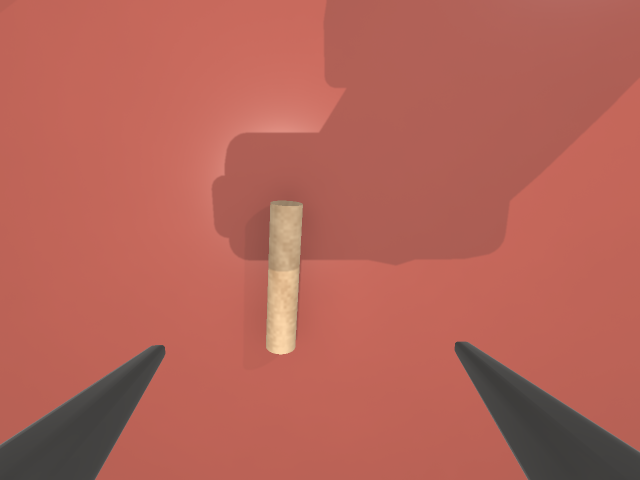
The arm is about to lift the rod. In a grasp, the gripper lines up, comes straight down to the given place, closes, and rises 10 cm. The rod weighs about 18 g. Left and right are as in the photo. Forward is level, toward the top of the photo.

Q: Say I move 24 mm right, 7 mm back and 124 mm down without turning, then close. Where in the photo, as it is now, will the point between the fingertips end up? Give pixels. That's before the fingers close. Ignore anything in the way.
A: (349, 252)

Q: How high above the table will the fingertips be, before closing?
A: 13 mm

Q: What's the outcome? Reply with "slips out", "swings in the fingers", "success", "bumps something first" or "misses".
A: bumps something first
